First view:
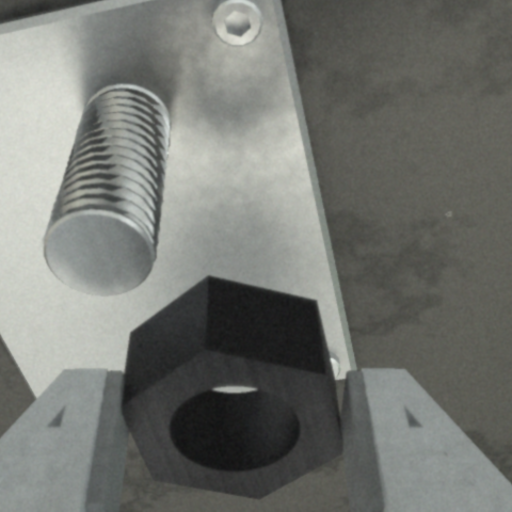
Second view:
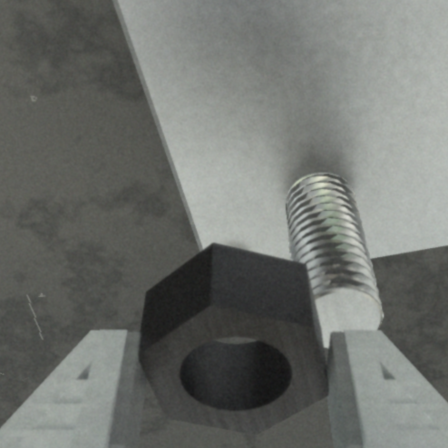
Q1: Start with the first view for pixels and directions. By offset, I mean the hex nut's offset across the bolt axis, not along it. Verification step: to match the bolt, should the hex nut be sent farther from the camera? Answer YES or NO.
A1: NO

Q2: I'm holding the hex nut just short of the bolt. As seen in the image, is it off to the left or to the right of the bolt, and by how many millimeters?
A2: To the right, 15.0 mm

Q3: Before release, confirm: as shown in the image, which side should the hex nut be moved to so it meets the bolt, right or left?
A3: Left
